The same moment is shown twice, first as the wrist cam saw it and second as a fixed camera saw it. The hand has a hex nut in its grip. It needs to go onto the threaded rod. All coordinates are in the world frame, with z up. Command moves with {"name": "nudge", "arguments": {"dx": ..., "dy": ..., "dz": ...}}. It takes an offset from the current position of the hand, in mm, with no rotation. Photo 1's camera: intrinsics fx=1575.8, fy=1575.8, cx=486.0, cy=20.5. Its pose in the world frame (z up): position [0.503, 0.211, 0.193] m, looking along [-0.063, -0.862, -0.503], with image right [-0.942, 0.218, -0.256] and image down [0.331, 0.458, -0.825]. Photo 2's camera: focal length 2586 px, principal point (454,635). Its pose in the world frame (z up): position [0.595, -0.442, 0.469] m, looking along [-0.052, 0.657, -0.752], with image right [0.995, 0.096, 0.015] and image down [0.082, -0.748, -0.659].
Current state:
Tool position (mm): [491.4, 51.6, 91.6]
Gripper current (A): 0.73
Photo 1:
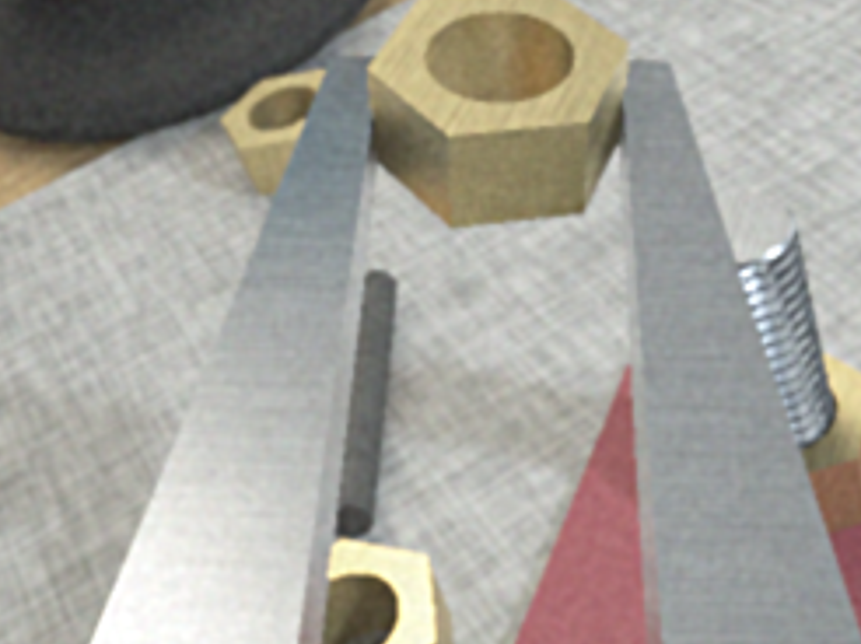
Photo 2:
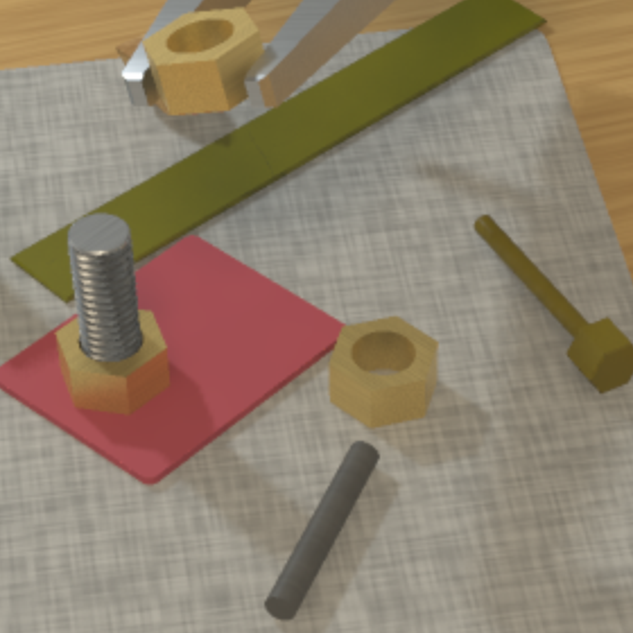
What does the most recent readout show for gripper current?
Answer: 0.73 A
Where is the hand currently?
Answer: [491.4, 51.6, 91.6]
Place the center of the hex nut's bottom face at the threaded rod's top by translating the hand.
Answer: {"name": "nudge", "arguments": {"dx": -28.7, "dy": -14.4, "dz": -35.7}}
